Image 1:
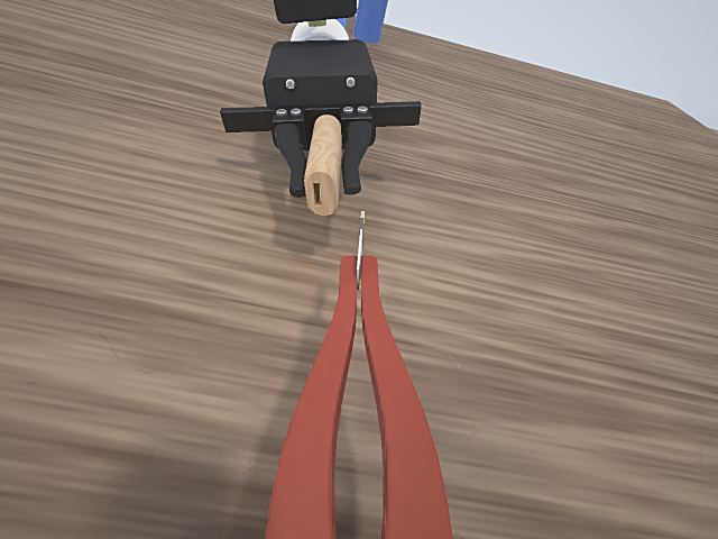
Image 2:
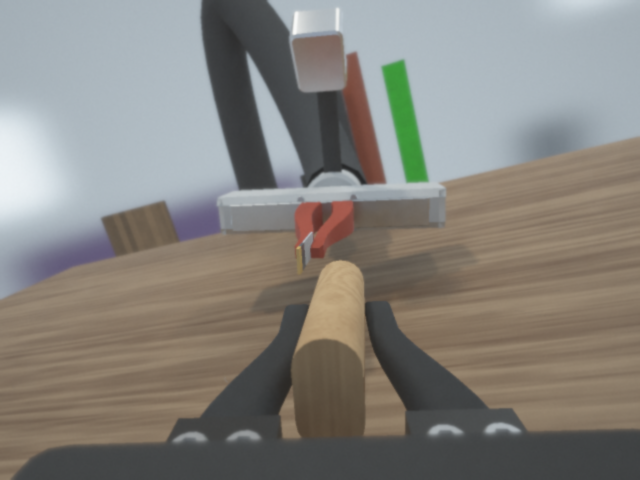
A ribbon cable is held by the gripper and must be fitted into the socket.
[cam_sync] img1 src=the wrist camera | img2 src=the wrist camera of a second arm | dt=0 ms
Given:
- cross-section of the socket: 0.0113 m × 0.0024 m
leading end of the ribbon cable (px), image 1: x=362, y=221
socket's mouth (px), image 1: x=317, y=194
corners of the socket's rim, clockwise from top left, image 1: x=313, y=183, x=318, y=183, x=320, y=205, x=315, y=205
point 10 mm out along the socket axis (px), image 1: x=315, y=209
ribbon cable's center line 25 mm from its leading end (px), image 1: x=358, y=270
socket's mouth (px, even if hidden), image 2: x=348, y=297
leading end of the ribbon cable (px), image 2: x=298, y=261
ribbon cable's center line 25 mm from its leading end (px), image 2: x=310, y=245
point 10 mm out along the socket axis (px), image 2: x=349, y=286
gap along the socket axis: 2.42 cm
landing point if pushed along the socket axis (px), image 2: x=286, y=284
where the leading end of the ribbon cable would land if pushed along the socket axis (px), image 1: x=362, y=185
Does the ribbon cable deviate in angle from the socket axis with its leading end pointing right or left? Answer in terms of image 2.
left
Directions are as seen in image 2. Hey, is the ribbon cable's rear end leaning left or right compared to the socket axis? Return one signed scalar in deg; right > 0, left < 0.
+3
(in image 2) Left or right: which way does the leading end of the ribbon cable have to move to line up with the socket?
right
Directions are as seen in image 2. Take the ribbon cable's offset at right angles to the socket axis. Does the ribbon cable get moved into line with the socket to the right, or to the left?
right
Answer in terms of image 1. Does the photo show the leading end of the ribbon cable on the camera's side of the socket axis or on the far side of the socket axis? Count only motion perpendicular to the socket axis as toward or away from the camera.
camera's side
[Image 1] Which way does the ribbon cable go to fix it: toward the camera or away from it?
Away from the camera, 6.6 mm.
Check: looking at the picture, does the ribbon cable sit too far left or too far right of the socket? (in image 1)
Too far right
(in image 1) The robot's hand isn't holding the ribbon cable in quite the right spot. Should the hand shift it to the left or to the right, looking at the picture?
It should shift it to the left.
